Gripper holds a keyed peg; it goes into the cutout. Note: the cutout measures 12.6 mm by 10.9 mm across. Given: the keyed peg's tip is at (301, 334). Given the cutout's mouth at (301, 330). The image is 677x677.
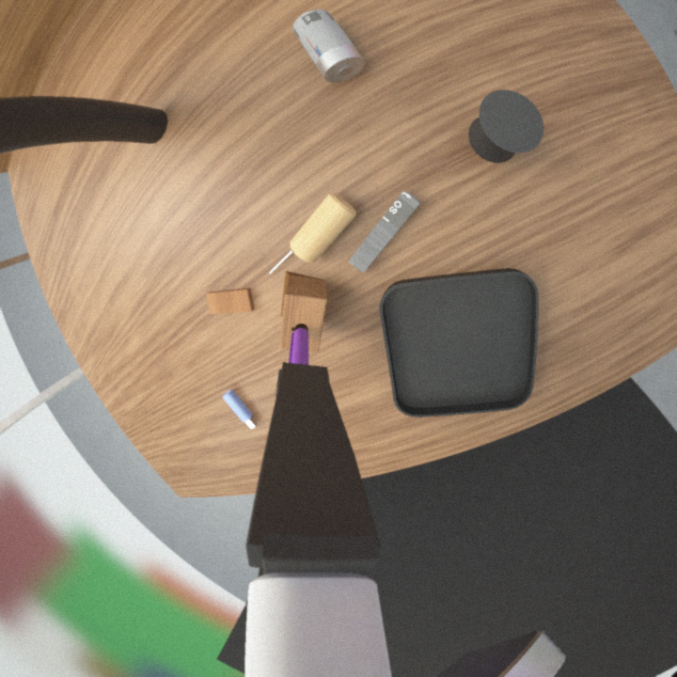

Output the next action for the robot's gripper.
It's lined up and straight, so push it straight in.
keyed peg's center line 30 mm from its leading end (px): (300, 357)
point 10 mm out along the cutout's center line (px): (301, 336)
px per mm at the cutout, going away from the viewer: 1.2
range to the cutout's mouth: 21.6 cm
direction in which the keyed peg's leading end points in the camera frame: [-0.08, -0.46, 0.88]
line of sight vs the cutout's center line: 26°
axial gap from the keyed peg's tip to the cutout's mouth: 6.9 mm
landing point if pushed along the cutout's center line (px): (301, 330)
